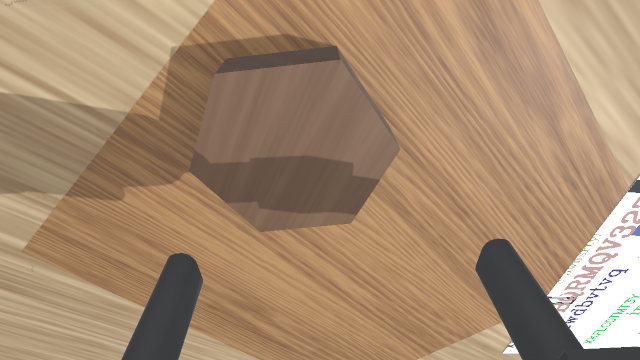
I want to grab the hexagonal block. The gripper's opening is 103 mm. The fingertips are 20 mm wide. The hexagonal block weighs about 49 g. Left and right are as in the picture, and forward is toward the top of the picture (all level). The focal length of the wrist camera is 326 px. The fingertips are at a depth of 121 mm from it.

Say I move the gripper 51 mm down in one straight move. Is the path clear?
No.

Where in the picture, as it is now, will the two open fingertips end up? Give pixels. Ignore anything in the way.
(228, 187) and (433, 178)

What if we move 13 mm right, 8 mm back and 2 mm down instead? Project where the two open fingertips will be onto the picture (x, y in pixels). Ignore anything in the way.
(240, 276) and (502, 264)

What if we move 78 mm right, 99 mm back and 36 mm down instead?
(370, 323) and (530, 316)

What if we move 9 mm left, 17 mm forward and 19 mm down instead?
(180, 200) and (445, 188)

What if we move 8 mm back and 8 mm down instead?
(210, 265) and (462, 254)

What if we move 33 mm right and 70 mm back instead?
(296, 359) and (503, 350)
